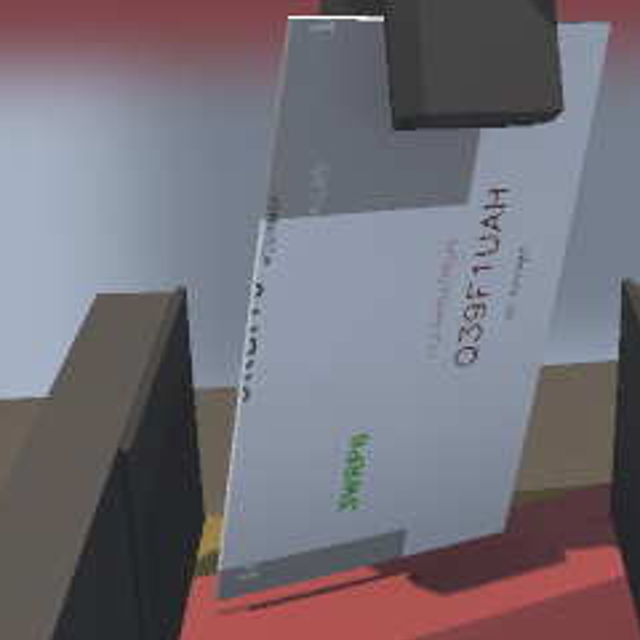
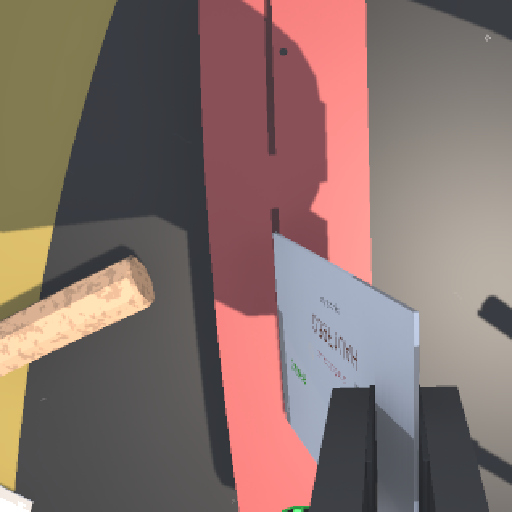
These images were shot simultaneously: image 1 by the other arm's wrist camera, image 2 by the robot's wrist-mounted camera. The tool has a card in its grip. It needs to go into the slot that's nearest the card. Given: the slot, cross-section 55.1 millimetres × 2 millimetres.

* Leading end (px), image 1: (368,564)
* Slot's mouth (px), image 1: (398,572)
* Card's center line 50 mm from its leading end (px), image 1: (420,268)
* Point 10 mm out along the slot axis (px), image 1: (396,512)
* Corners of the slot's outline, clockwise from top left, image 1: (246,607), (524,538), (532,540), (253,610)
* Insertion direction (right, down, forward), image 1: [0.03, 1.00, 0.07]
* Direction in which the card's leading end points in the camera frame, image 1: [-0.15, 0.93, 0.33]
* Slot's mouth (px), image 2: (280,307)
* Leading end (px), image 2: (280,329)
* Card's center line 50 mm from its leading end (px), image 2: (341,393)
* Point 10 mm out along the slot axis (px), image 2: (277,317)
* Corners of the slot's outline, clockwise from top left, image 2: (271,209), (278,209), (290,397), (283,397)
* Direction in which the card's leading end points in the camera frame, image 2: [-0.40, -0.31, 0.86]
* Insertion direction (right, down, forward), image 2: [-0.08, -0.34, 0.94]
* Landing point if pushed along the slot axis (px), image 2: (281,326)
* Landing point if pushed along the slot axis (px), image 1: (368,579)
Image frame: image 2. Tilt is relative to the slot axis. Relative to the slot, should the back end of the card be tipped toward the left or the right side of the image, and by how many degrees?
Toward the left side, 18 degrees
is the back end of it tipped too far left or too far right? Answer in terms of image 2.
right
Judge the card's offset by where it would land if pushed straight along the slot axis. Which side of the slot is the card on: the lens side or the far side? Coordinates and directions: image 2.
the far side
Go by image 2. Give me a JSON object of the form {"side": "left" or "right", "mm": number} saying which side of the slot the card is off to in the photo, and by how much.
{"side": "right", "mm": 1.6}
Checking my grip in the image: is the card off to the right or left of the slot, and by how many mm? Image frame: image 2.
Right, 1.6 mm
